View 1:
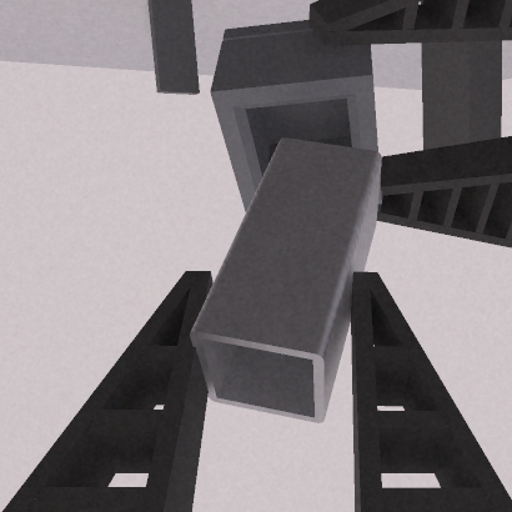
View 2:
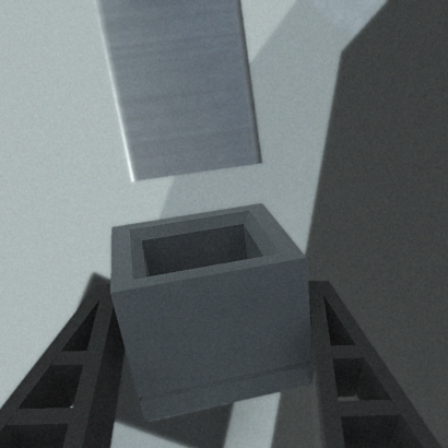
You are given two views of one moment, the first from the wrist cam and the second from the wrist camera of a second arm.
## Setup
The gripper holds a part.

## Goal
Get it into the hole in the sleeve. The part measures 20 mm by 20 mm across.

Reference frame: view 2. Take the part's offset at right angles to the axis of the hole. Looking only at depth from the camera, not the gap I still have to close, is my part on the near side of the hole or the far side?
It's on the near side.
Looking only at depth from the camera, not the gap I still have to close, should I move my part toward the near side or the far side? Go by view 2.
Toward the far side.
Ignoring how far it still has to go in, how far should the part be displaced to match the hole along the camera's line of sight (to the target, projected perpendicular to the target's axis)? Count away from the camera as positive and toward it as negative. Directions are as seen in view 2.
+5.9 mm
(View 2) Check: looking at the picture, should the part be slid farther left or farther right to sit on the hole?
Farther left
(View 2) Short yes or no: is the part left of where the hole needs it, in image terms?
No
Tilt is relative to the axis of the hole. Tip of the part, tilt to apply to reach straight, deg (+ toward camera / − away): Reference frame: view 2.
-13°
